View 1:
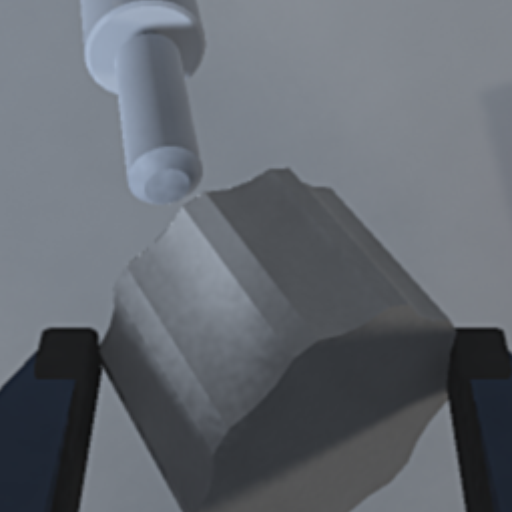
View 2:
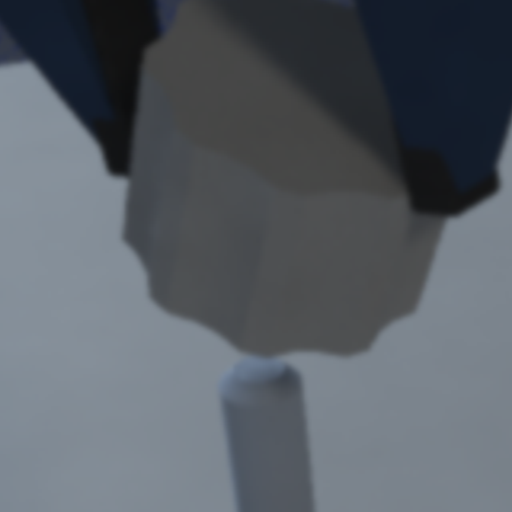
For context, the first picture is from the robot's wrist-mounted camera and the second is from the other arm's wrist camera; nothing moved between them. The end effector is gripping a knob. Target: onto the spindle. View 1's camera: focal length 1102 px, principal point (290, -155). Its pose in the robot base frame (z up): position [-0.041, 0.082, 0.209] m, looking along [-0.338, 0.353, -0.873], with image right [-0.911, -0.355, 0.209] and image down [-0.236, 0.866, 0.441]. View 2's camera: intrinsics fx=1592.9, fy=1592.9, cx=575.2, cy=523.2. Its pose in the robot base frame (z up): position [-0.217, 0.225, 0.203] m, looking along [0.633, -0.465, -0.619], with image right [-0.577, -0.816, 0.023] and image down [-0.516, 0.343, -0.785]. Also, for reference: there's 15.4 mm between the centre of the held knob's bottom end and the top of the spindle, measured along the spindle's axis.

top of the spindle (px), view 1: (167, 186)
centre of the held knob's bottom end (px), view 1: (226, 283)
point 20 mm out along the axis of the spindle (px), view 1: (189, 325)
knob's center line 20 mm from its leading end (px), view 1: (332, 432)
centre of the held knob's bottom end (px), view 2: (276, 252)
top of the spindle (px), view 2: (258, 368)
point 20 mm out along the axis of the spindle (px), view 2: (238, 197)
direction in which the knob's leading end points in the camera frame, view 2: [-0.31, 0.60, 0.74]
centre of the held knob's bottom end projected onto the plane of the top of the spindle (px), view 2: (290, 382)
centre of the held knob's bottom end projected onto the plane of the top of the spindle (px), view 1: (205, 181)
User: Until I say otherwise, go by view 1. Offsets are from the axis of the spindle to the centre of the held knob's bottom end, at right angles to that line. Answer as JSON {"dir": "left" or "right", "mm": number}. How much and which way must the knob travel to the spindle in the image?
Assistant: {"dir": "left", "mm": 5}
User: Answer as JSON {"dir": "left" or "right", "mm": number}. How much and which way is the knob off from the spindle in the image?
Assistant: {"dir": "right", "mm": 5}
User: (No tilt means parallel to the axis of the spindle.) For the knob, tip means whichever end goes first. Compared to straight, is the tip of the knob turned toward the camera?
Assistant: Yes
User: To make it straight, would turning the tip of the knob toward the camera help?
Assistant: No
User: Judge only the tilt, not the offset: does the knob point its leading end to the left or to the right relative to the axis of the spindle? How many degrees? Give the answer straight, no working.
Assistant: left, 20 degrees
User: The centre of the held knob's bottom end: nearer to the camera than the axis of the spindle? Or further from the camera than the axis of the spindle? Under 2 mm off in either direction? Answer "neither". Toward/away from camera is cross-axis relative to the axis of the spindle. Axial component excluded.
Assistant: neither
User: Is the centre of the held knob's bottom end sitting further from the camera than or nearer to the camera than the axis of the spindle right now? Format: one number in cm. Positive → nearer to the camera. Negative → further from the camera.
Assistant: -0.1
